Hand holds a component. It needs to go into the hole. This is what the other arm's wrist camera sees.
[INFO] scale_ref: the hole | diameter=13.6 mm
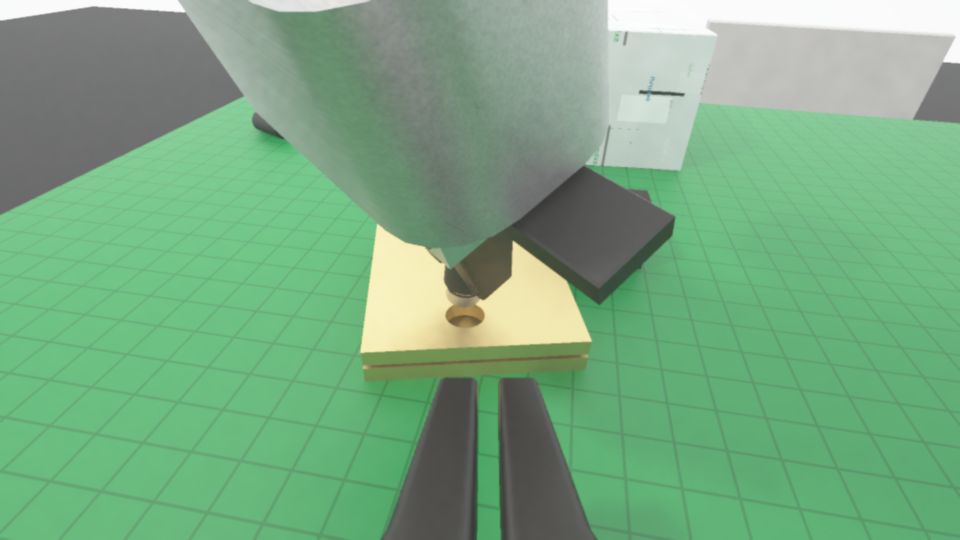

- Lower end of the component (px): (463, 295)
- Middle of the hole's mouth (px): (465, 314)
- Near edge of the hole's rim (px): (464, 328)
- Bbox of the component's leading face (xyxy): [446, 284, 479, 307]
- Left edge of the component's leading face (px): (446, 294)
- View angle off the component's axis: 47°
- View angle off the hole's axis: 50°
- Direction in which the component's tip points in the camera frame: [-0.11, 0.76, 0.64]
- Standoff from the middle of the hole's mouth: 4.9 mm
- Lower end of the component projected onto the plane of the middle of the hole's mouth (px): (462, 307)
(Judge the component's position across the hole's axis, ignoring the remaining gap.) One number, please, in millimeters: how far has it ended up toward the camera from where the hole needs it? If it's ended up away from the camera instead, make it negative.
-4.1 mm
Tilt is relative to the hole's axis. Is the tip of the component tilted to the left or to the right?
The tip is tilted to the left.
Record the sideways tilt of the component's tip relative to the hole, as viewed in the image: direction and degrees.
Left, 5°
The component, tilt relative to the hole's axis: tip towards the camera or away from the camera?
Away
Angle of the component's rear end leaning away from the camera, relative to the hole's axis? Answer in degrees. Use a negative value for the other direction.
-6
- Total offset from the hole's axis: 4.2 mm
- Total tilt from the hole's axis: 7°
